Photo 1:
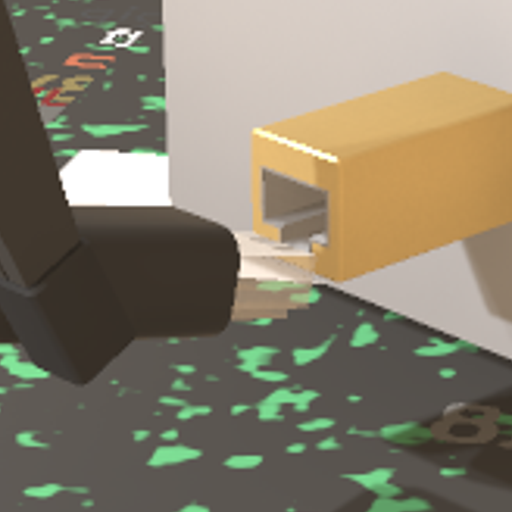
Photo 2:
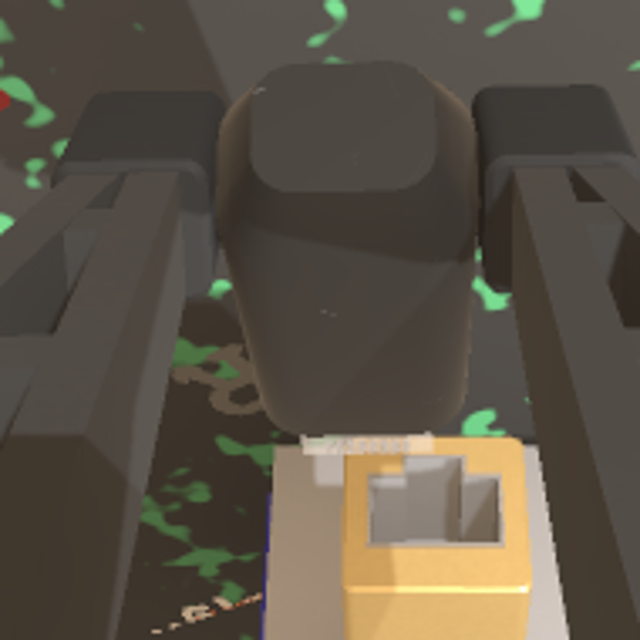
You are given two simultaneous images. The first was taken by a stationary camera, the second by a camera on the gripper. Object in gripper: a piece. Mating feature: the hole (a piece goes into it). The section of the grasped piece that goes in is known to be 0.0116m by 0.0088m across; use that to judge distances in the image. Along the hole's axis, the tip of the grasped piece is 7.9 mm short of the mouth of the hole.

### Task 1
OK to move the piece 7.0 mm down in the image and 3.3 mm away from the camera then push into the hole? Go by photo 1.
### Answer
Not yet. That move goes the wrong way. Swing the piece's rear end 13 deg down in the image and 8 deg away from the camera, pivoting on its tip. Shift the piece 7.0 mm up in the image and 3.3 mm away from the camera. Then slide it straight in.
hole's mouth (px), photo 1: [294, 206]
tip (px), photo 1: [281, 269]
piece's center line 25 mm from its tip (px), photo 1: [129, 271]
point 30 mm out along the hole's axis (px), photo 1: [109, 267]
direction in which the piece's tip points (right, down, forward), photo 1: [0.68, -0.08, 0.73]
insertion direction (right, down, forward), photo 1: [0.72, -0.32, 0.62]
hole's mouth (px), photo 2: [435, 509]
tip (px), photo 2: [367, 419]
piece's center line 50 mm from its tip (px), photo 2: [345, 160]
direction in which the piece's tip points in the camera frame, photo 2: [0.03, 0.48, 0.88]
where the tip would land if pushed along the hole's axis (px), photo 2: [369, 467]
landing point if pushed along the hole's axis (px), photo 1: [328, 253]
